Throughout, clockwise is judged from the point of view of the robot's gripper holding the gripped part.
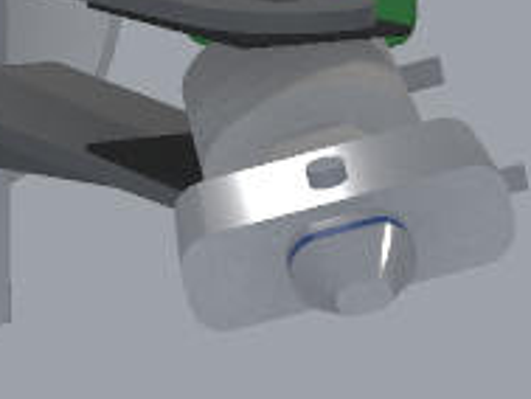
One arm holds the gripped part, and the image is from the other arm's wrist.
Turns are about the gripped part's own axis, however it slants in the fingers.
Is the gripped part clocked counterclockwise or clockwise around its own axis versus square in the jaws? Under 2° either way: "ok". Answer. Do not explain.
clockwise
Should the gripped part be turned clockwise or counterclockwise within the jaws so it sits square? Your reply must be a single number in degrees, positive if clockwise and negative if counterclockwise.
-16
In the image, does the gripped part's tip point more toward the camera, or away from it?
toward
